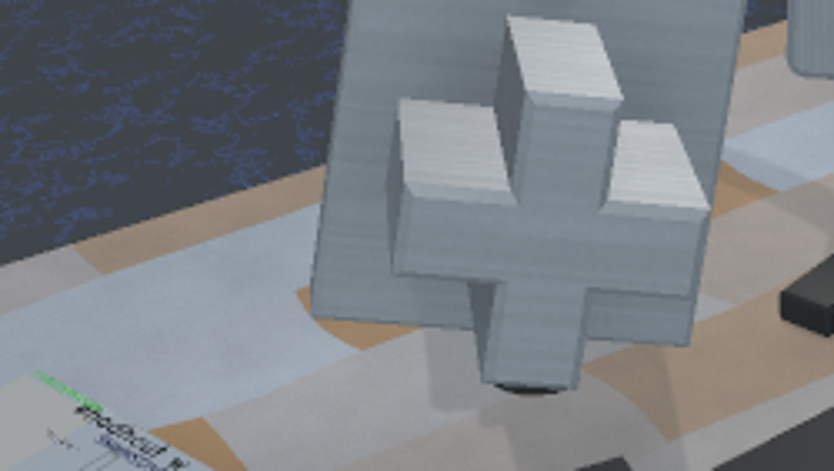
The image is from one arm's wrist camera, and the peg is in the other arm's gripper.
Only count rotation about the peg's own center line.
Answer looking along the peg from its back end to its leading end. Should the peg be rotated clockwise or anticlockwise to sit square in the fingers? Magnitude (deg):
Clockwise, 7.6°

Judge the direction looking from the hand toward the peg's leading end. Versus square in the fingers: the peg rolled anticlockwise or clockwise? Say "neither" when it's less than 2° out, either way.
Anticlockwise

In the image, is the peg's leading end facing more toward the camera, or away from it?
Toward

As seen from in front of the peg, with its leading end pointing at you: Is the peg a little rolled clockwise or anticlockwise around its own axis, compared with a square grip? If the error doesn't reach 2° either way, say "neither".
Clockwise

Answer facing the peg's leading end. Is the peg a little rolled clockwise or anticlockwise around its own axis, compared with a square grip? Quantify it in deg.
Clockwise, 7.6°
